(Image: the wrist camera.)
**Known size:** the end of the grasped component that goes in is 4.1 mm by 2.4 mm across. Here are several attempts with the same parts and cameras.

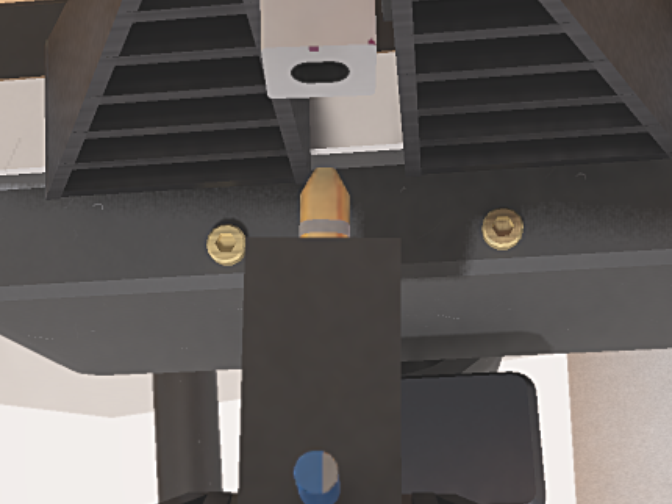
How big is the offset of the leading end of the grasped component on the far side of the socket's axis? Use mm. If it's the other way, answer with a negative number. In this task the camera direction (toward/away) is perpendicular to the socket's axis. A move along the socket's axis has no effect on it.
5.6
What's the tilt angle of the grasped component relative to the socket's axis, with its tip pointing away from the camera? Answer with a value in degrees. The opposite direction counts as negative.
-1
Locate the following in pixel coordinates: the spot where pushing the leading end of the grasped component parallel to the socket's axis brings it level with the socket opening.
x=323, y=110

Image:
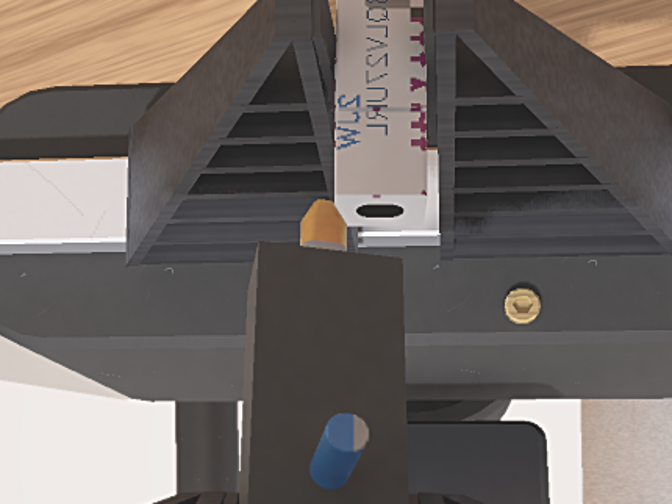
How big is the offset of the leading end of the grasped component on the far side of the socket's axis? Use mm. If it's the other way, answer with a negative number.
-8.2
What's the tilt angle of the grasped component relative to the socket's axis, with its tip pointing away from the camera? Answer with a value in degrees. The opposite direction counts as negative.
13
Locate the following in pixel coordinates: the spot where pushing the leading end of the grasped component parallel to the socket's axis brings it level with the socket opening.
x=324, y=171

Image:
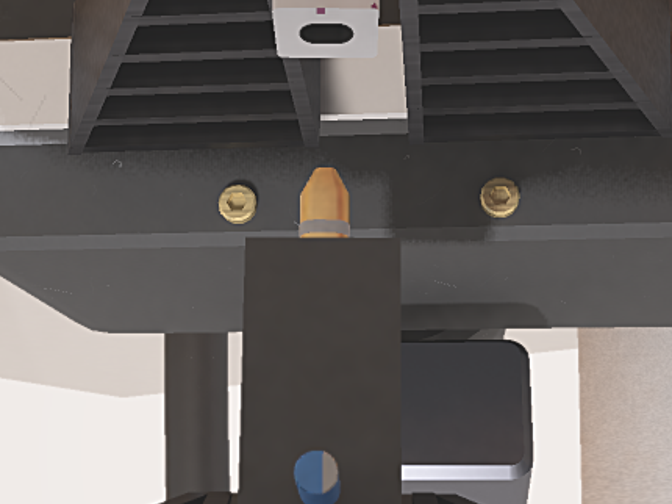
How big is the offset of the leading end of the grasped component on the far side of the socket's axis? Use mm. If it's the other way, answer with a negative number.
-0.1
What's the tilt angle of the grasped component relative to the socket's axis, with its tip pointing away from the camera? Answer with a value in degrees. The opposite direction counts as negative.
0
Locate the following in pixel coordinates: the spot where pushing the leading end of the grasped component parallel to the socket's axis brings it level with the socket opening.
x=327, y=33

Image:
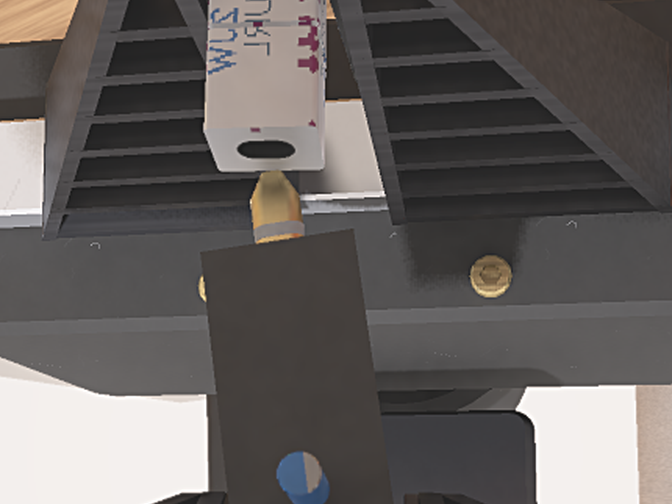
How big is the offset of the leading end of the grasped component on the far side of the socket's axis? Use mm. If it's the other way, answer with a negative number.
3.5
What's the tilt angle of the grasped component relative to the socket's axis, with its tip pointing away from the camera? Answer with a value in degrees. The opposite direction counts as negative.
1
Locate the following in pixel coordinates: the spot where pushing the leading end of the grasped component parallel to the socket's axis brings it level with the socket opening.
x=271, y=170

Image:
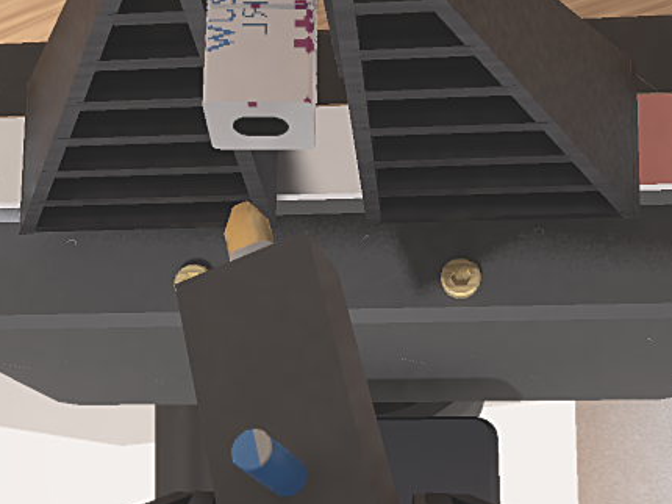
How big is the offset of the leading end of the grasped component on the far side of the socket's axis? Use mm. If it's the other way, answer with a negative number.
7.0
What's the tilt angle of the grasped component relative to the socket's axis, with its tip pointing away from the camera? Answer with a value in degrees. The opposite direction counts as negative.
10
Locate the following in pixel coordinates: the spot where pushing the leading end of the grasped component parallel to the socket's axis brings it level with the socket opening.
x=243, y=168

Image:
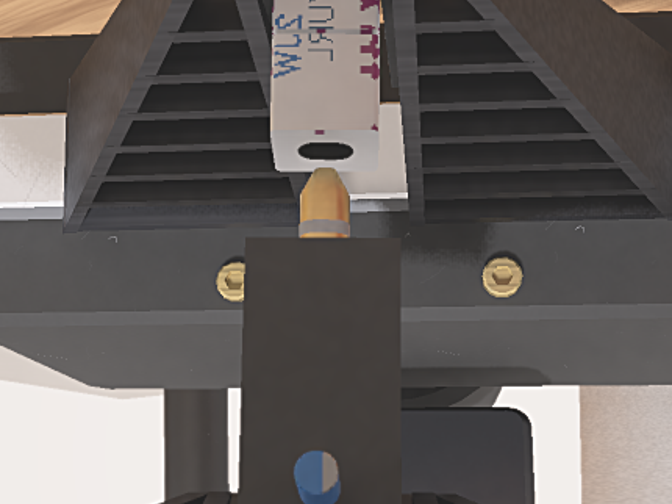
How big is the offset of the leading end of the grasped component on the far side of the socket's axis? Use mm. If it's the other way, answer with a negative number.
0.0
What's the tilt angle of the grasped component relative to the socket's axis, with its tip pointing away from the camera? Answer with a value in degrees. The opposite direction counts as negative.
0
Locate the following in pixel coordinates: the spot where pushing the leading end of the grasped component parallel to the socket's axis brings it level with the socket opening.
x=325, y=151

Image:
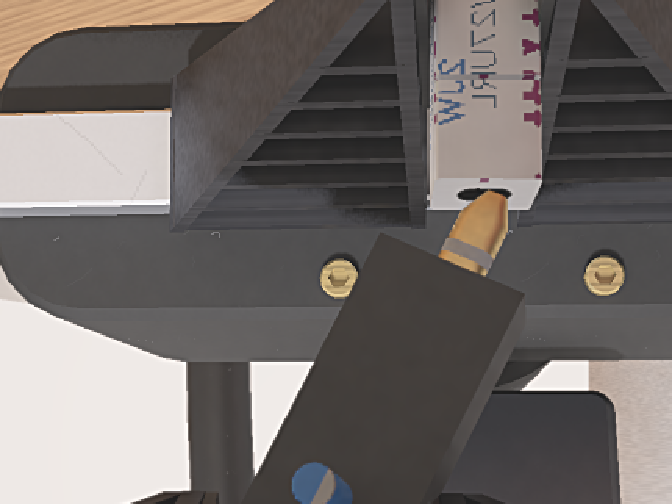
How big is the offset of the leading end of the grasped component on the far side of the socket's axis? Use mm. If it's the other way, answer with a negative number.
-5.6
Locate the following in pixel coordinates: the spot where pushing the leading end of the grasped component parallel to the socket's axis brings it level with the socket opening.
x=496, y=168
